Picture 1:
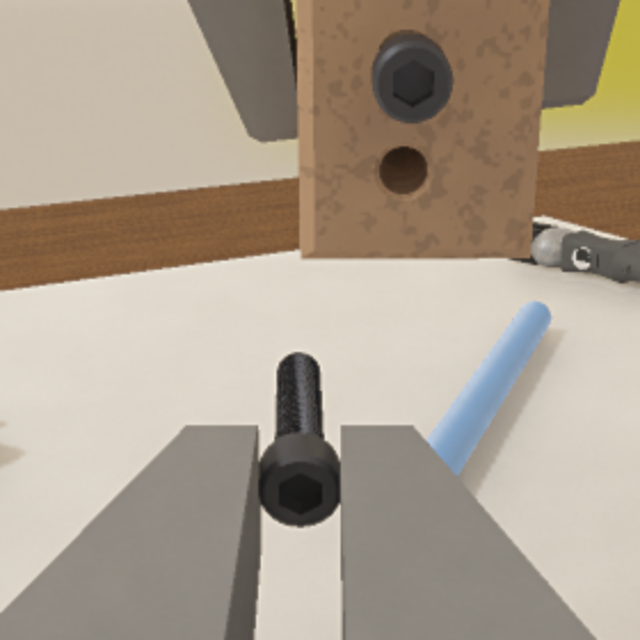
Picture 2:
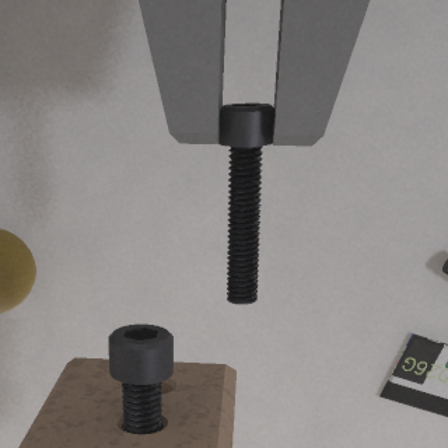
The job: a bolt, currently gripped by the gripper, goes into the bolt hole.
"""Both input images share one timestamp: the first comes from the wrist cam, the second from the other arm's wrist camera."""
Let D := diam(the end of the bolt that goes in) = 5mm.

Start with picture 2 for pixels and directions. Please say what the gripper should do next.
Shift the bolt 13 mm left and 20 mm towards the camera. Then guide it straight in.
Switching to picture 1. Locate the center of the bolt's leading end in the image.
(298, 371)
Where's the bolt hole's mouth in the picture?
(403, 171)
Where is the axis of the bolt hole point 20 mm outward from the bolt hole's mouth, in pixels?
(415, 228)
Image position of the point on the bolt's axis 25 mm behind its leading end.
(300, 480)
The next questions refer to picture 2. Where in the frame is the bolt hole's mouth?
(153, 385)
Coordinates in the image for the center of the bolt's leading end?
(242, 300)
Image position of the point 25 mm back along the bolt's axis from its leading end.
(246, 125)
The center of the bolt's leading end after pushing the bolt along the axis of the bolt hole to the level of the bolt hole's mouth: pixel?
(240, 335)
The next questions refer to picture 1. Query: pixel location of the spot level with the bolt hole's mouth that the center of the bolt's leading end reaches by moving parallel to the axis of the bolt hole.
(299, 350)
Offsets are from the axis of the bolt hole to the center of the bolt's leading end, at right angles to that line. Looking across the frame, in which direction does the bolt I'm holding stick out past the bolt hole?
To the left.
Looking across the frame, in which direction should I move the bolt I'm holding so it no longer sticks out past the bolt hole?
To the right.
